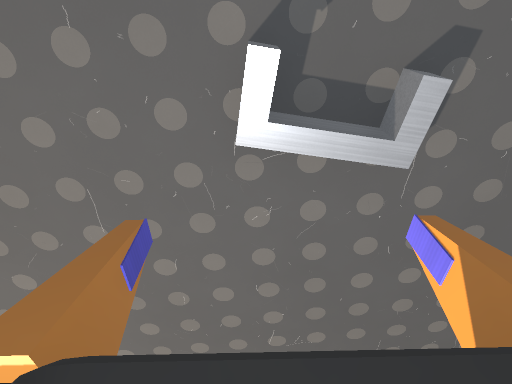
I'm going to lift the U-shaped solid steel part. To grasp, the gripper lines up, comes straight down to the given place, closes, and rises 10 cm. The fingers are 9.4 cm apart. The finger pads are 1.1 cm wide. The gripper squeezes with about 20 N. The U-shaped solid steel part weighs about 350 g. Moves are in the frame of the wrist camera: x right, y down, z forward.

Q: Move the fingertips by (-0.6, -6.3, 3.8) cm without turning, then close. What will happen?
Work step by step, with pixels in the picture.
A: Open fingertips: (166, 93) and (354, 91)
Their height above the table: 0.9 cm
Way in: clear.
The fingers overlap it by 1.1 cm from their tips.
Width at the pads: 1.6 cm
Once gripped, the pads press on it head-on.
Weight: about 350 g
Center of mass: (329, 121), 4.1 cm horizontally from the middle of where it's gripped
The pads can hold that.
Answer: It's held firmly, and lifts cleanly.
